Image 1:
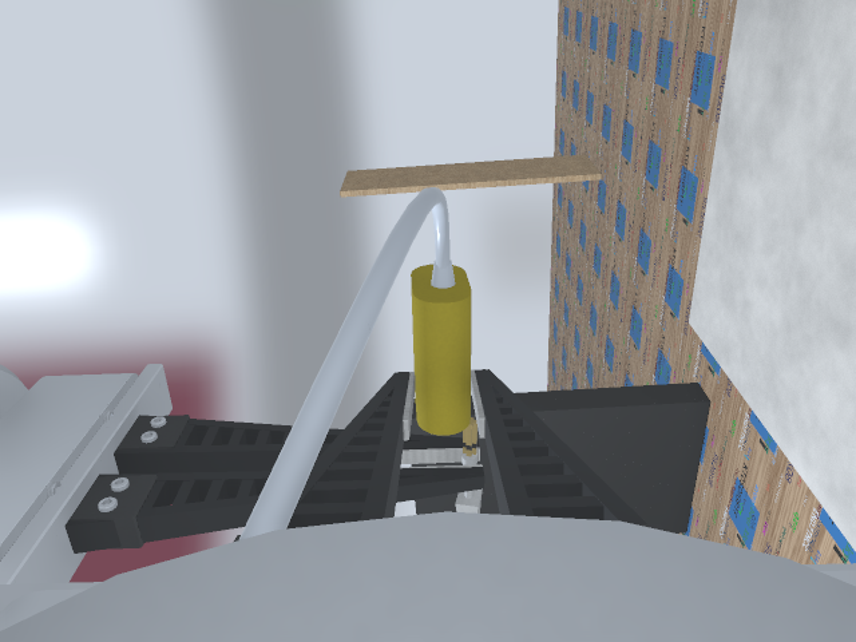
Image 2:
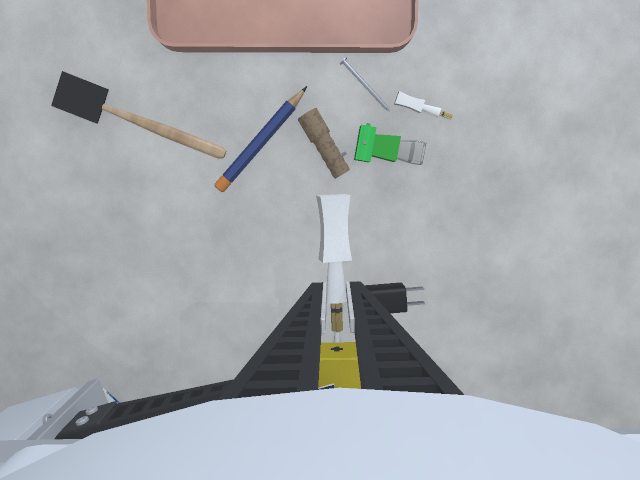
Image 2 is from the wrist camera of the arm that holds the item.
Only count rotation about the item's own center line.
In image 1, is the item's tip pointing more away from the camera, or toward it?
Toward
